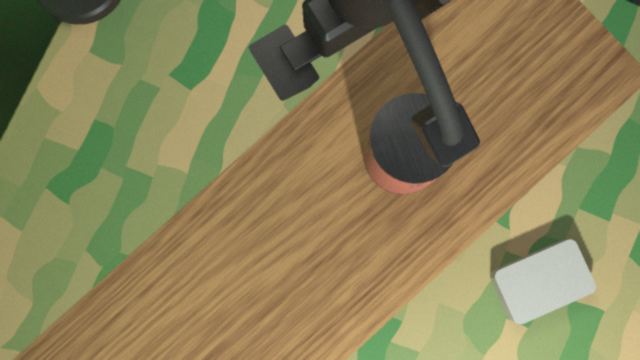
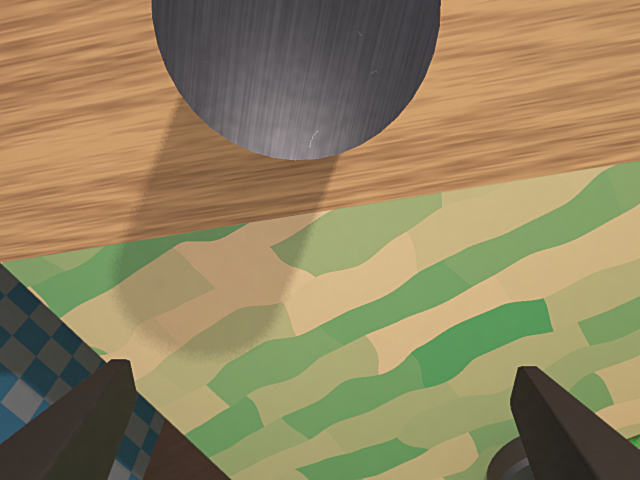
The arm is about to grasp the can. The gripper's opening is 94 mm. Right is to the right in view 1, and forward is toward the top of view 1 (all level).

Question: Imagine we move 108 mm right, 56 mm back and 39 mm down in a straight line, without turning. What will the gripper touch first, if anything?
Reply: Nothing
